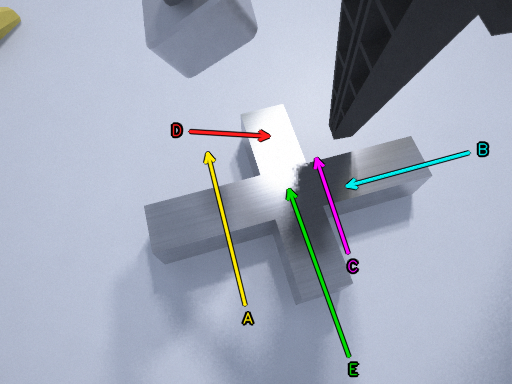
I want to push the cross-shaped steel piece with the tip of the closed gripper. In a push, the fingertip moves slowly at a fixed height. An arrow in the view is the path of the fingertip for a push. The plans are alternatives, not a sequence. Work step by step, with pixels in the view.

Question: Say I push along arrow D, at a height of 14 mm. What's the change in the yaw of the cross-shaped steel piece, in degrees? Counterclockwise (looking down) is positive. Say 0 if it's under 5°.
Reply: Center of mass: (288, 199)
Path: (190, 131) to (268, 136)
Looking along the push, its line passes 44 mm left of the center of mass.
Pushing on the left turns it clockwise.
Answer: -15

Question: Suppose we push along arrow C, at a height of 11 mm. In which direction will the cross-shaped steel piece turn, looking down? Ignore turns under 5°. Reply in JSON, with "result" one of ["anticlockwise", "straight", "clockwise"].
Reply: Center of mass: (288, 199)
Path: (348, 252) to (316, 159)
Looking along the push, its line passes 25 mm right of the center of mass.
Pushing on the right turns it counterclockwise.
Answer: {"result": "anticlockwise"}
